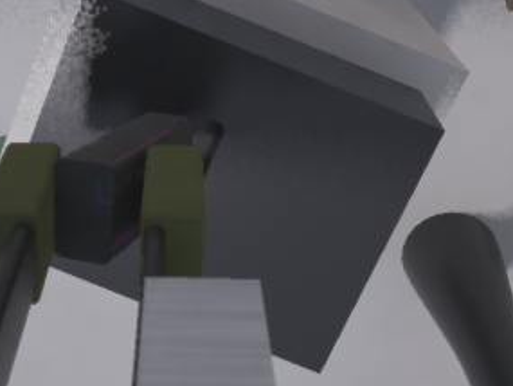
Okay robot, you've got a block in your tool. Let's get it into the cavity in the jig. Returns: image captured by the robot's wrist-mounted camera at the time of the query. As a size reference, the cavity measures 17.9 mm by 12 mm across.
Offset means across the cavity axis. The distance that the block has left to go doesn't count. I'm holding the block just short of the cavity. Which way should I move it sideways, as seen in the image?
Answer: Right.
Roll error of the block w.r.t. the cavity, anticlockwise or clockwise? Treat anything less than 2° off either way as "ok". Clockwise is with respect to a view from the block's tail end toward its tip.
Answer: Anticlockwise
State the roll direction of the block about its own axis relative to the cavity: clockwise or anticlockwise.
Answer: Anticlockwise
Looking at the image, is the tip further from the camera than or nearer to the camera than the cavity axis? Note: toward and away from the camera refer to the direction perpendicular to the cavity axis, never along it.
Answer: Nearer
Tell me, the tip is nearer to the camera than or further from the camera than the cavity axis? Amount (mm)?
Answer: Nearer, 1 mm
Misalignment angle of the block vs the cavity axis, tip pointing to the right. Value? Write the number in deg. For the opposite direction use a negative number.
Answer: 17
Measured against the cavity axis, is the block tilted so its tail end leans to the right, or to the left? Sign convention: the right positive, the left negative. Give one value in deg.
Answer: -17
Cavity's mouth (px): [183, 152]
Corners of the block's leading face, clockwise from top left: [143, 111], [194, 117], [190, 199], [140, 191]
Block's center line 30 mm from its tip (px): [103, 197]
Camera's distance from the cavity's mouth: 18.8 cm
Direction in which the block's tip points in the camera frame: [0.35, -0.14, 0.93]
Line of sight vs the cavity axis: 21°
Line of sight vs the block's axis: 25°
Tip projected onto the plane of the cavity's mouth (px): [169, 142]
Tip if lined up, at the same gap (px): [181, 165]
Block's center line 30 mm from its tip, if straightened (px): [150, 220]
